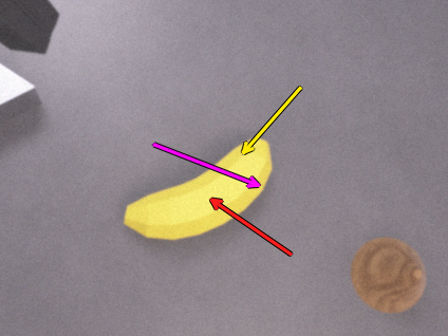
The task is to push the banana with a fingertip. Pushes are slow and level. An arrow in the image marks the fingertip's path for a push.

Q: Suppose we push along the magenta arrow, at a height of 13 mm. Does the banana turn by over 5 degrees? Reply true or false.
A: true
